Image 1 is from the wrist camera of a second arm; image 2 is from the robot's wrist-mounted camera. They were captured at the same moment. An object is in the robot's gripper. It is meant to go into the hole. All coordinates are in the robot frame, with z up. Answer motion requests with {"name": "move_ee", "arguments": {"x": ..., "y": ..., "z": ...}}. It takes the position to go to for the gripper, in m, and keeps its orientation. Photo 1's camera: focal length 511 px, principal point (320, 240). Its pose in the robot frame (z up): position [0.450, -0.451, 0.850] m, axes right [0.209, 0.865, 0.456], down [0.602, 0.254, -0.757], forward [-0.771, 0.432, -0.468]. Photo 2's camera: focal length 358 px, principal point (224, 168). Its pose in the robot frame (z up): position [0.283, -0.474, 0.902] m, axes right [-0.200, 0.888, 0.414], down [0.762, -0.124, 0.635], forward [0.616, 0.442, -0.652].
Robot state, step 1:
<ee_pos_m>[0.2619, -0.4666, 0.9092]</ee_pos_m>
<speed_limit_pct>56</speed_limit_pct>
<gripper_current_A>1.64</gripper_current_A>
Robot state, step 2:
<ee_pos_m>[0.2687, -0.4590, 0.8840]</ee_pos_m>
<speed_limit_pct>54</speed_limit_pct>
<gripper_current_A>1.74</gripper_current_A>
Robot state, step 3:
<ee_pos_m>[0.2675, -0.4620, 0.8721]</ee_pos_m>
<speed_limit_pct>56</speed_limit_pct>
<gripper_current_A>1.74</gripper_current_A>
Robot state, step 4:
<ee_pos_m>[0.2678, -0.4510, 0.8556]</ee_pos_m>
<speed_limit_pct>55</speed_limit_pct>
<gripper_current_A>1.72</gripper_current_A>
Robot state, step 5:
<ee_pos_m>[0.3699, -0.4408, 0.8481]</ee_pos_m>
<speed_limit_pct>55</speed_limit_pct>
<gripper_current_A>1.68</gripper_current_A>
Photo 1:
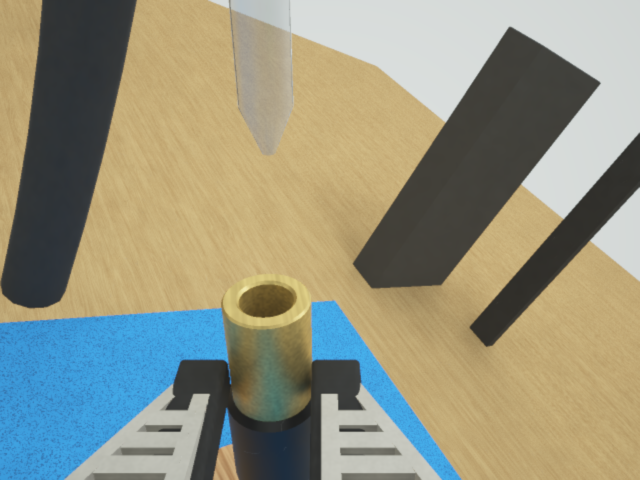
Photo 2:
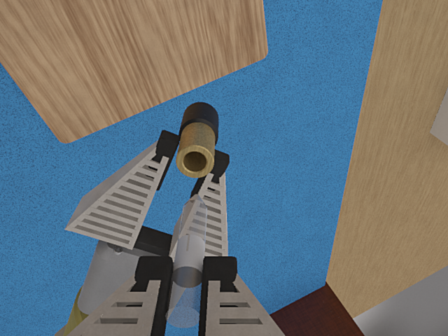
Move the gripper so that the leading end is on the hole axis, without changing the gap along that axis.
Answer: {"name": "move_ee", "arguments": {"x": 0.3721, "y": -0.4430, "z": 0.8473}}
